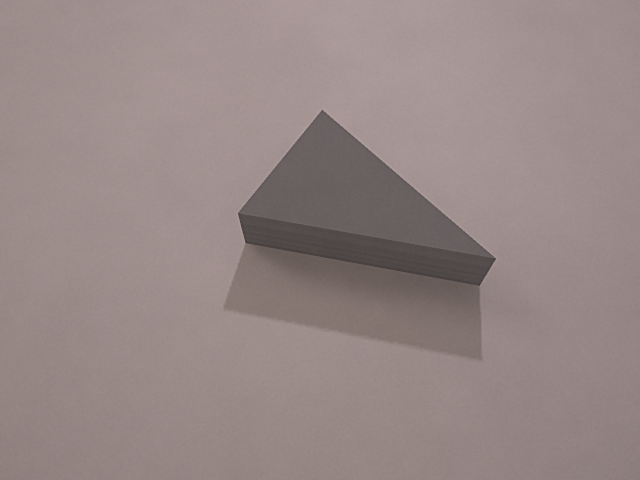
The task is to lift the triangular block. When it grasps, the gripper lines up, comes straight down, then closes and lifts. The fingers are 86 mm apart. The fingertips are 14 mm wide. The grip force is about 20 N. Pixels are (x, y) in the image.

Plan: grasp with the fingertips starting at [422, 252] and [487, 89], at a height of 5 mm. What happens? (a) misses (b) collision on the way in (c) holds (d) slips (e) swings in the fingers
b
